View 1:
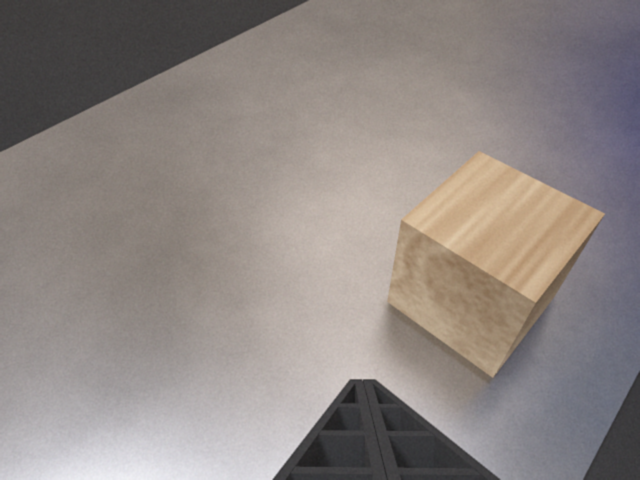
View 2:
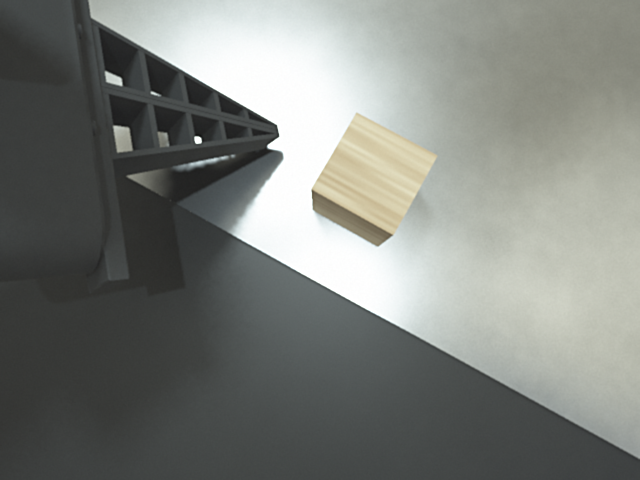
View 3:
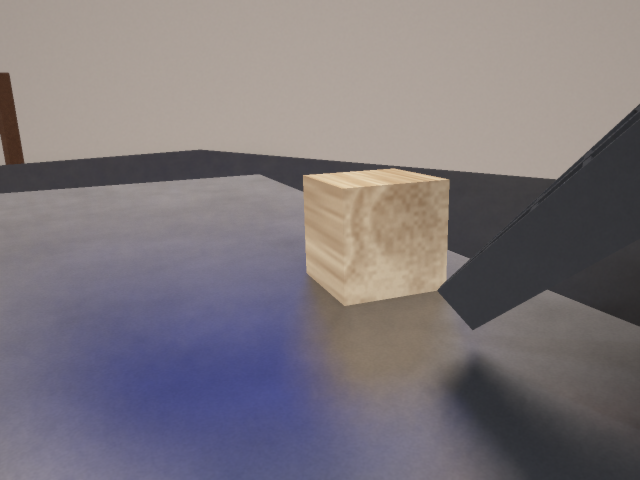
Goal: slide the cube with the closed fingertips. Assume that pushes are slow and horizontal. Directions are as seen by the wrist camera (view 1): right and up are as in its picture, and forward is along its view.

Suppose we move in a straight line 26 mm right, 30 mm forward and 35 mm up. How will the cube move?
It slides, and turns clockwise by about 25° (seen from above).
